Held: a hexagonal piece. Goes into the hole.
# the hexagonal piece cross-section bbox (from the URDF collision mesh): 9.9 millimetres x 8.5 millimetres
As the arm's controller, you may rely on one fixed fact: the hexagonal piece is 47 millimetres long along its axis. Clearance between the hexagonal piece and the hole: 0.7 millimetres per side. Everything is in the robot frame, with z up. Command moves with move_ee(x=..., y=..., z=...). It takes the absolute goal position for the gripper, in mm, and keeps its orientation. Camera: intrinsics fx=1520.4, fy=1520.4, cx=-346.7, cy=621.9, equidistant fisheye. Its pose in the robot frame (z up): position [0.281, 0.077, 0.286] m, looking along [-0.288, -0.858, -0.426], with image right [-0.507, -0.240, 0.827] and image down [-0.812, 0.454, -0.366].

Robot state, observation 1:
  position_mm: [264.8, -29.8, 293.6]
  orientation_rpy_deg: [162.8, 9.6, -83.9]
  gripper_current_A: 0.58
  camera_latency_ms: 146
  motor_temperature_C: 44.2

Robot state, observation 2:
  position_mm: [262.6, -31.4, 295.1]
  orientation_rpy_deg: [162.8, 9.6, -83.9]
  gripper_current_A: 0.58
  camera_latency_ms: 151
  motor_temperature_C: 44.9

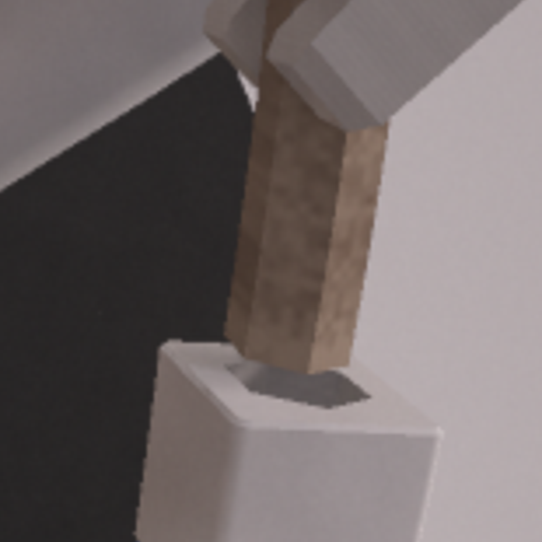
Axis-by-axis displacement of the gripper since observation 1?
[-2.2, -1.6, 1.5]
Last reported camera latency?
151 ms
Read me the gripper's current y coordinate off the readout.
-31.4 mm
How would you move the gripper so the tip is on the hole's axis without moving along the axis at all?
move_ee(x=262.3, y=-28.2, z=295.6)
